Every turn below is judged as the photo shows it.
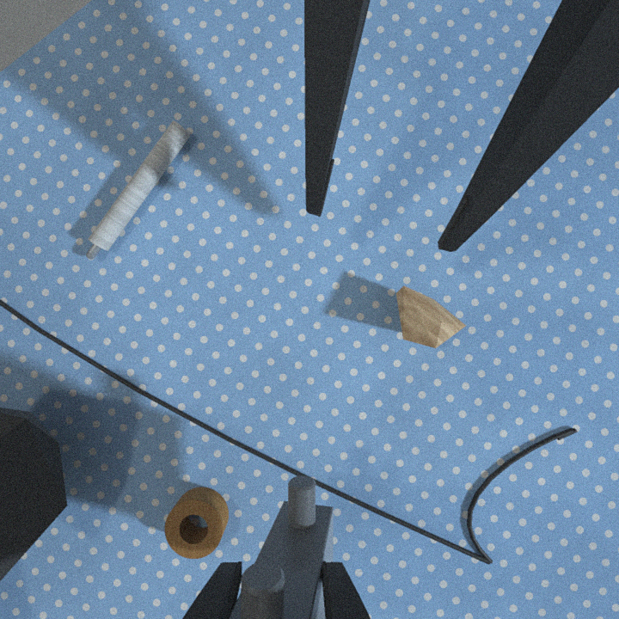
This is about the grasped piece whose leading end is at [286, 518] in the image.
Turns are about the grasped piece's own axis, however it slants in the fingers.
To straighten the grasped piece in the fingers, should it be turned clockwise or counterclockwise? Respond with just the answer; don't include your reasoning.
counterclockwise
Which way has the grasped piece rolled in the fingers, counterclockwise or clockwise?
clockwise
